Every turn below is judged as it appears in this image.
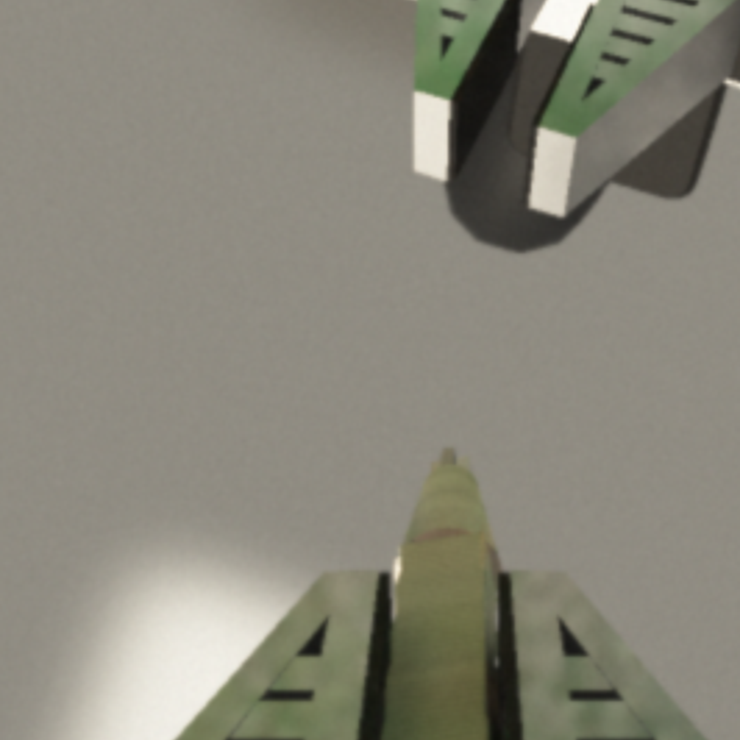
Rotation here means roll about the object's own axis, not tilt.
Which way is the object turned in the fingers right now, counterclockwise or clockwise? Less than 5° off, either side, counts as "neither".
counterclockwise
